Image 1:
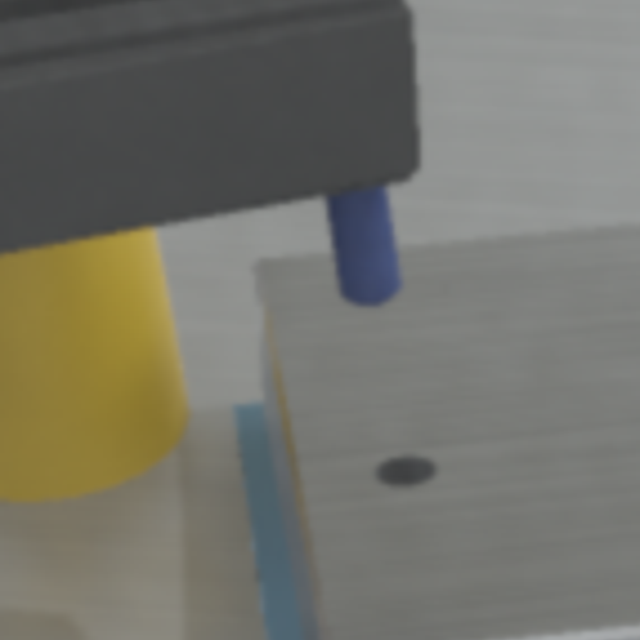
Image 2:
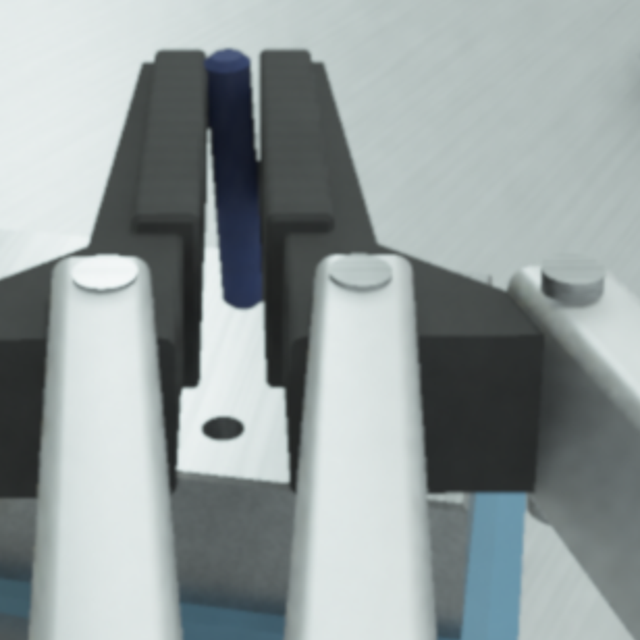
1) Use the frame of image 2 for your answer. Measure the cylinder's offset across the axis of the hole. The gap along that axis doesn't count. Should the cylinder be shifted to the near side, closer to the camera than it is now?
No
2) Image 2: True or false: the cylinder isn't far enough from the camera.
True
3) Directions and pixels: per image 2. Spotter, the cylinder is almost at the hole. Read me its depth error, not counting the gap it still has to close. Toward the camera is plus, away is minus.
+3 mm
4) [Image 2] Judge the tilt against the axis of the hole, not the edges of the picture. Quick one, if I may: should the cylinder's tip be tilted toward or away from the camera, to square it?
Toward
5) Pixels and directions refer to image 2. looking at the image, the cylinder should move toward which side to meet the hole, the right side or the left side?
the left side
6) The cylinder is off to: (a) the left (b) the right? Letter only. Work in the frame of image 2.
b
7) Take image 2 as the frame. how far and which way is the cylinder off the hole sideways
2 mm right
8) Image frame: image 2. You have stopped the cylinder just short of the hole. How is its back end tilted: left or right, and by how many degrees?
Left, 4°
